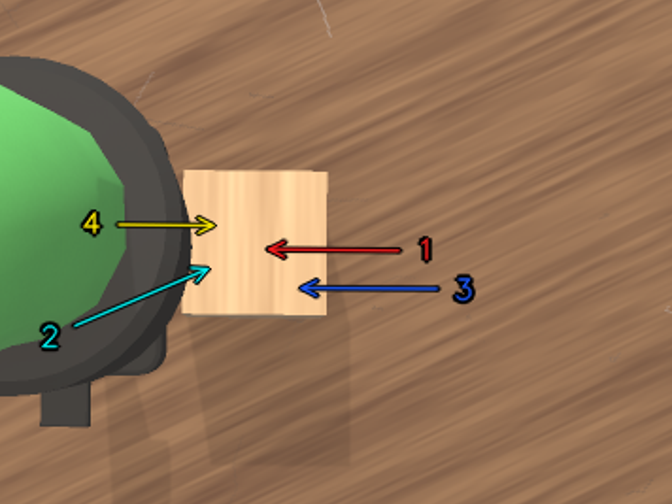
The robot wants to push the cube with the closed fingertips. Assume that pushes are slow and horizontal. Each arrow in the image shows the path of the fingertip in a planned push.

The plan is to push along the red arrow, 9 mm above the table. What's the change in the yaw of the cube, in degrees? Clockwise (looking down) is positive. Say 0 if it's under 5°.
0

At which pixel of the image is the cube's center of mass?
(253, 247)

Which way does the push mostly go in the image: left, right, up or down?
left

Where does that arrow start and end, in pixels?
From (399, 250) to (269, 249)
